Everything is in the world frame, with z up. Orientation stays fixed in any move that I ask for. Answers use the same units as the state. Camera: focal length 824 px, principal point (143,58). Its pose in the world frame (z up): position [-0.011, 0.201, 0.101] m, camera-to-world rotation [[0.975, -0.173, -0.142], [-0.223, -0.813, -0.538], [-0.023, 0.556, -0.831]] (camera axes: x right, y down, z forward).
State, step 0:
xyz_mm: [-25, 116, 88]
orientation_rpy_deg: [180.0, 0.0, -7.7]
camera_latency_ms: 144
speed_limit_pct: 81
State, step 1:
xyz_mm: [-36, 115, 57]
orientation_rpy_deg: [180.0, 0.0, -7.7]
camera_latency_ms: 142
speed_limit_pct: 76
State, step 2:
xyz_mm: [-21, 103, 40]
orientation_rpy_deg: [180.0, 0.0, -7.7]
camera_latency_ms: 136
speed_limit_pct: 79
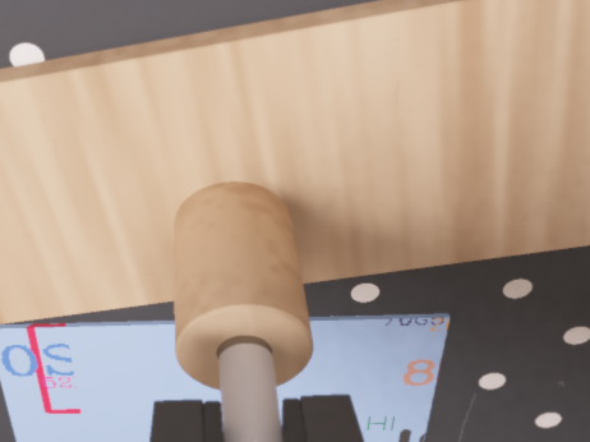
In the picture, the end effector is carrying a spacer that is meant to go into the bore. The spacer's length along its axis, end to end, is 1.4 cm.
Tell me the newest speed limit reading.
79%

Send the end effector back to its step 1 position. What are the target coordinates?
[-36, 115, 57]

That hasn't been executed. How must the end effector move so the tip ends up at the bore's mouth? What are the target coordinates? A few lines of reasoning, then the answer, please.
Now at [-21, 103, 40]
Move by [0, 0, -1]
x: -21 + 0 = -21
y: 103 + 0 = 103
z: 40 - 1 = 39
So: [-21, 103, 39]
